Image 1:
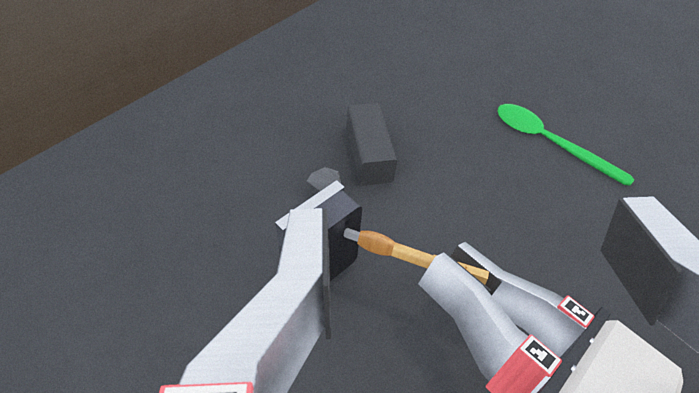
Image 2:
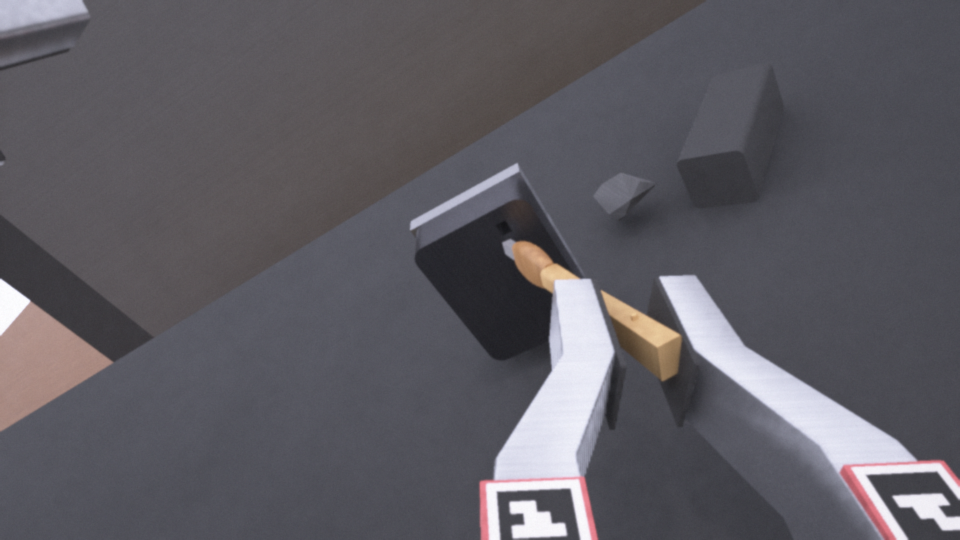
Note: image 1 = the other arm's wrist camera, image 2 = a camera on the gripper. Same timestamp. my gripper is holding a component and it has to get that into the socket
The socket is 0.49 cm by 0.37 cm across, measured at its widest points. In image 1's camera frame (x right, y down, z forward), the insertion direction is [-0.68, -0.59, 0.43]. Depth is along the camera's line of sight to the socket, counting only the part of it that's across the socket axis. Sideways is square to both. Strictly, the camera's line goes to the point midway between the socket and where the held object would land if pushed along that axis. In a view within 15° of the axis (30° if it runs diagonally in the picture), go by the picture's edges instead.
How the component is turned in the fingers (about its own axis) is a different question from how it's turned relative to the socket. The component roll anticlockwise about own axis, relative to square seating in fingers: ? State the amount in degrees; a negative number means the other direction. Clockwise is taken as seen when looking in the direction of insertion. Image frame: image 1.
14
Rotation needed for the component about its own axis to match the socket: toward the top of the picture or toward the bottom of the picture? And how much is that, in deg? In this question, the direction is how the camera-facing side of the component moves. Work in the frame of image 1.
18° down
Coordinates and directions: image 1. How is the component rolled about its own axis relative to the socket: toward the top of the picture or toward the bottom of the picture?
up
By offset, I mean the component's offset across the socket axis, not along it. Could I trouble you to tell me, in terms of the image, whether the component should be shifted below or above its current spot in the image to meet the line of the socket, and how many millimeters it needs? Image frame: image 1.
Above, 4.7 mm
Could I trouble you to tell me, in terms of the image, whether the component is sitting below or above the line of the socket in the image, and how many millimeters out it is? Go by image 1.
Below, 4.7 mm
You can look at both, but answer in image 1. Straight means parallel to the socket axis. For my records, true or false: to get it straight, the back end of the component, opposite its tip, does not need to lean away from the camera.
True
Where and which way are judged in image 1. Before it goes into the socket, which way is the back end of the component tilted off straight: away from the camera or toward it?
The back end is tilted 12° away from the camera.
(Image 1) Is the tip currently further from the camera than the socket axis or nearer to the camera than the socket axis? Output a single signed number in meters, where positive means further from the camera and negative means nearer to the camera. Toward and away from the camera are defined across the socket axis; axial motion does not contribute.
0.0043
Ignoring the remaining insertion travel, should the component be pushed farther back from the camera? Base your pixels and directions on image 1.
No.
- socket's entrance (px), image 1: [347, 222]
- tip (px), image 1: [344, 232]
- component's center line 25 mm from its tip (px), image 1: [386, 246]
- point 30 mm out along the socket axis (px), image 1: [385, 257]
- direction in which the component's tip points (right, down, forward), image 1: [-0.93, -0.31, 0.20]
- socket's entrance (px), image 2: [504, 228]
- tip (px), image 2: [506, 245]
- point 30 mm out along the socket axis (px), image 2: [512, 282]
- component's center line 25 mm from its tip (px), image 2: [543, 271]
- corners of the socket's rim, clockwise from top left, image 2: [495, 225], [505, 220], [512, 231], [502, 236]
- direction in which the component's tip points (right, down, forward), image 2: [-0.41, -0.34, 0.85]
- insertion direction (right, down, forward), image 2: [-0.04, -0.58, 0.81]
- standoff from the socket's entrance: 0.0009 m
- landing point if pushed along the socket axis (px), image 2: [506, 244]
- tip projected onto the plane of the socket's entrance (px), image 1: [343, 231]
